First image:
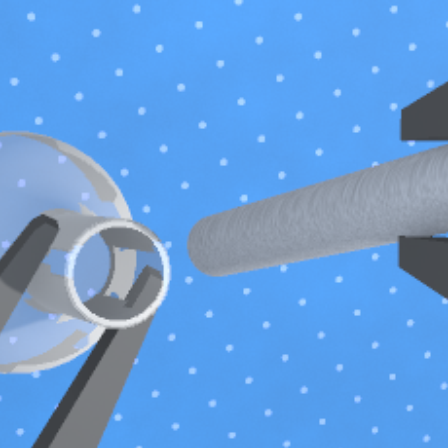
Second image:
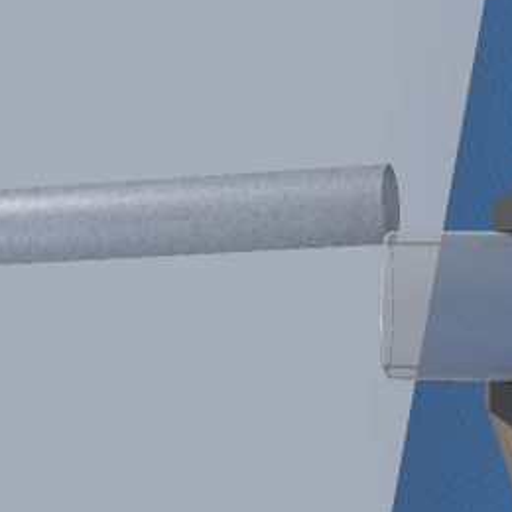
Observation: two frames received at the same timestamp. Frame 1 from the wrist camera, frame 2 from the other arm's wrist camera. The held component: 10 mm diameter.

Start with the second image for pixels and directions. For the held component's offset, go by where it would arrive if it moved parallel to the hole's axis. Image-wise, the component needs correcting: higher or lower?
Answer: Lower
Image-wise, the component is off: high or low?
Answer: High
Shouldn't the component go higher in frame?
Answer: No
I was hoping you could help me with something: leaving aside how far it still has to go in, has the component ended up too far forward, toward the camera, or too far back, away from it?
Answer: back
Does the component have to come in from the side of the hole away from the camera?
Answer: Yes
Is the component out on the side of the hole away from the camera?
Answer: Yes
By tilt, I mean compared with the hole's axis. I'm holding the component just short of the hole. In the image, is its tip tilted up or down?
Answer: Up
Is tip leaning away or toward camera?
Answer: toward
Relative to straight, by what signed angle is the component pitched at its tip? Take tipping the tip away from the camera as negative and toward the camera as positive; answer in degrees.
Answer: +7°
